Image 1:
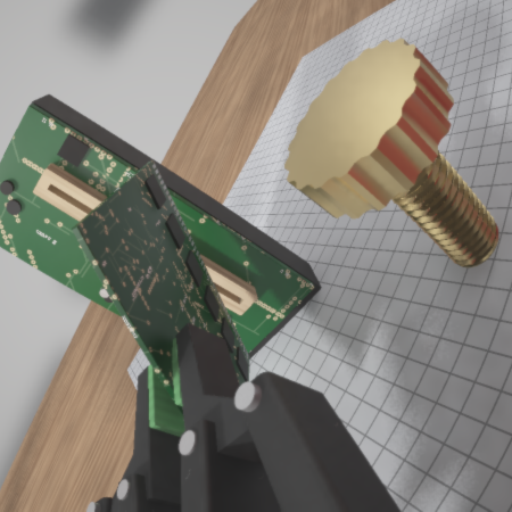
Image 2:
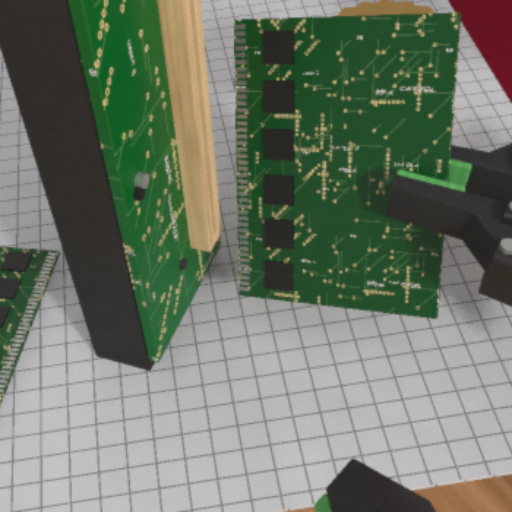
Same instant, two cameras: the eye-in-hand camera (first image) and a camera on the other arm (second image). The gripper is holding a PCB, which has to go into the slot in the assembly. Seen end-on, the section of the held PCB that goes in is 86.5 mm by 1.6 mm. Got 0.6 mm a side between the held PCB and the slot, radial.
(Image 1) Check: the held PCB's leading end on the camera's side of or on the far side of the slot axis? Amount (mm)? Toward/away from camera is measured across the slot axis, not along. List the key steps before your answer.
Image 1: leading end at (204, 268), slot at (150, 248)
Image 2: leading end at (237, 165), slot at (204, 126)
Let g be the gap along the axis, d the offset away from image 1's camera, and s the offset to the right in image 1
s ≈ 19.9 mm
In image 1 it looks 4.9 mm out along the axis: 0.48 g + 0.87 d - 0.12 s = 4.9
In image 2 it looks 12.6 mm out along the axis: 0.94 g - 0.1 d + 0.33 s = 12.6
Solving: g = 6.9 mm, d = 4.6 mm
Answer: 4.6 mm to the far side

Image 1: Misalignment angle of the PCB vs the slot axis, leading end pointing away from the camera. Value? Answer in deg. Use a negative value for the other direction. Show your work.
If it were straight, the PCB would be seen about 31° from end-on
It's seen about 26° from end-on
Its rear end leans 31 - 26 = 5° towards the camera, so its leading end points away from the camera
Answer: 5

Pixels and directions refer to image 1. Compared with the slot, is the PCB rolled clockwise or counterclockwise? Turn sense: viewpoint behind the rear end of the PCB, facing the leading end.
Clockwise

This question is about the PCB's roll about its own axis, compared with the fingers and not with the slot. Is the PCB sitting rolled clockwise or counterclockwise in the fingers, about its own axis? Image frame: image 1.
Clockwise

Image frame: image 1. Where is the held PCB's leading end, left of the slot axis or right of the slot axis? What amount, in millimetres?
19.9 mm right

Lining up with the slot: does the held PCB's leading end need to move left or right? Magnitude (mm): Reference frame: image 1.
19.9 mm left

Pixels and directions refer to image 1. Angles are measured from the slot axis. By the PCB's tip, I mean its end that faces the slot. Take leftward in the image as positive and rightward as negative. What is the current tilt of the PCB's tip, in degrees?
-9°

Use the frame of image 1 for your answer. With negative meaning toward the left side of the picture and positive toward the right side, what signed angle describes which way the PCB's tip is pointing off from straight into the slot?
+9°
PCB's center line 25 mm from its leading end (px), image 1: (196, 303)
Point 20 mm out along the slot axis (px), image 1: (146, 277)
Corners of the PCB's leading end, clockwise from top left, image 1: (151, 167), (155, 165), (248, 353), (244, 354)
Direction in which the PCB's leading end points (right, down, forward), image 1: [0.18, -0.33, 0.93]
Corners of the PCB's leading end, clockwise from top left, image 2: (233, 27), (235, 27), (240, 288), (238, 289)
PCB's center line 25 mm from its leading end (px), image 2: (310, 169)
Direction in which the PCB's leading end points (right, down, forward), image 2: [-0.91, -0.14, 0.40]
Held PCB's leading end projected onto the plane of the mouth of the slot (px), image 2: (217, 161)
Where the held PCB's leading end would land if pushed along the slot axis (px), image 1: (203, 259)

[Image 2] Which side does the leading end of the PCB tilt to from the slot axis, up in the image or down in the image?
Down

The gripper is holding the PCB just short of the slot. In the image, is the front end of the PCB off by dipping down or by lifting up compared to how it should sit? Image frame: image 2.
down
